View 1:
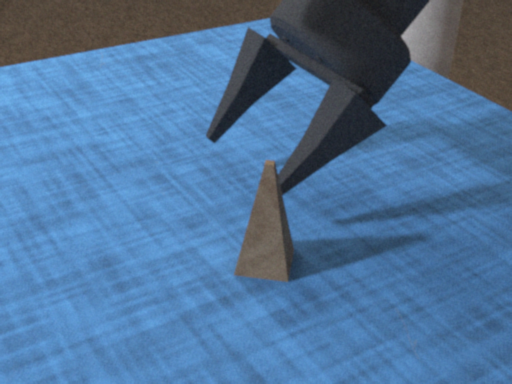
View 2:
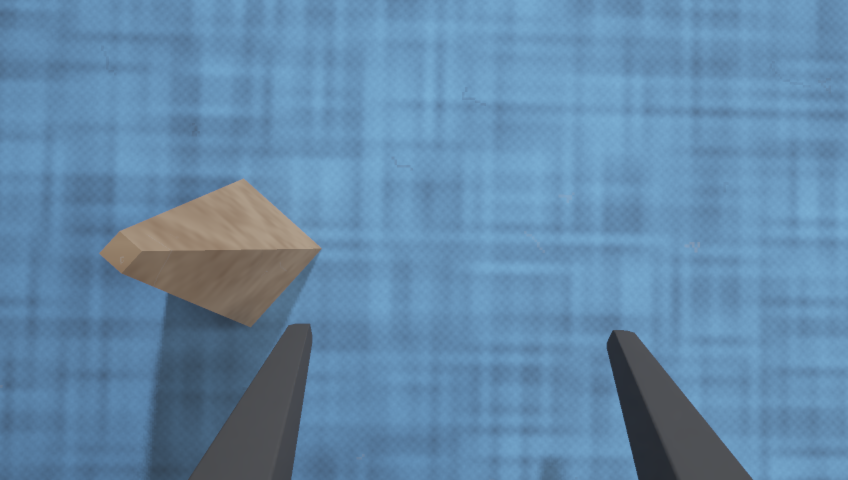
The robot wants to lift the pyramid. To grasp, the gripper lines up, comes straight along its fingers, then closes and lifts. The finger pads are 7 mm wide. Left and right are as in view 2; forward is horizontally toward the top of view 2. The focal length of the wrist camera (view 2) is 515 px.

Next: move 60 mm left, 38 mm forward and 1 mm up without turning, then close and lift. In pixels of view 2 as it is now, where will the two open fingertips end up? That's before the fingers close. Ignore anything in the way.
[50, 168] and [355, 177]

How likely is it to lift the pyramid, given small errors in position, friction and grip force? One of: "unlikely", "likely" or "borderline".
likely

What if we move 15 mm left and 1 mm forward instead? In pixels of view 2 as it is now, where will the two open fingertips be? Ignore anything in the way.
[244, 325] and [544, 332]
